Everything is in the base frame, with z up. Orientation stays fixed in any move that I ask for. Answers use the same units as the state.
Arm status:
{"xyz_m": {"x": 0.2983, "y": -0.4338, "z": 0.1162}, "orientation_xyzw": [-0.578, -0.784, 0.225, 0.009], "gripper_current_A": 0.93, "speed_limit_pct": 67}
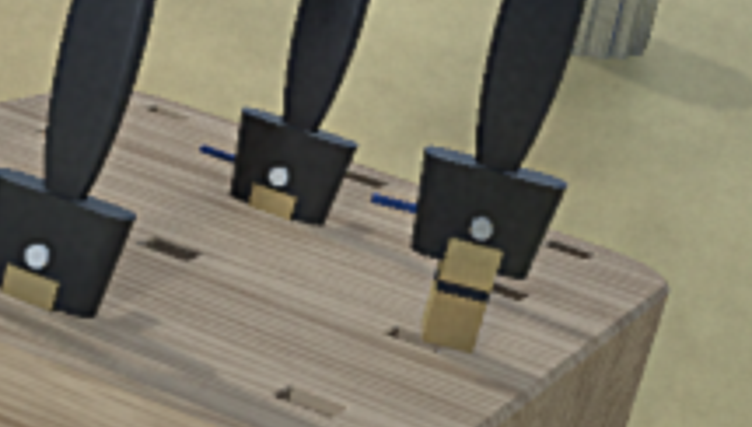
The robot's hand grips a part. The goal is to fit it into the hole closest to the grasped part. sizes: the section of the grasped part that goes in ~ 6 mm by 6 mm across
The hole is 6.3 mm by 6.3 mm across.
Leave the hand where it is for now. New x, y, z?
{"x": 0.2983, "y": -0.4338, "z": 0.1162}
